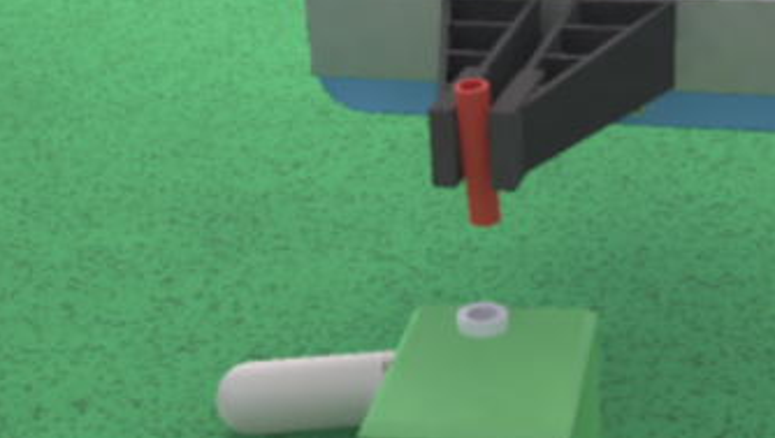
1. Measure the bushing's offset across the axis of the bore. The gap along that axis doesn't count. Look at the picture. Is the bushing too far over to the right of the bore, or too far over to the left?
right

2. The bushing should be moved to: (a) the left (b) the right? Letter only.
a

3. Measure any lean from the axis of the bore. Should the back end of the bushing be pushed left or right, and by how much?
Right, 3°

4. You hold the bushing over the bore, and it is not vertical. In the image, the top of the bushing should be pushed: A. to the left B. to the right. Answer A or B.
B

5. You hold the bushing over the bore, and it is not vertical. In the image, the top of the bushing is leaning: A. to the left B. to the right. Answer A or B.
A

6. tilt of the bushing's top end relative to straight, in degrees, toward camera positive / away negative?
+6°

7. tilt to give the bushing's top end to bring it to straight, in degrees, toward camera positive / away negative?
-6°

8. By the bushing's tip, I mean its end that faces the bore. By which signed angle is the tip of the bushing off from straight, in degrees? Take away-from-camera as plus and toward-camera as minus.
+6°

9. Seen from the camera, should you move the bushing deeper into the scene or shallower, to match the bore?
Deeper
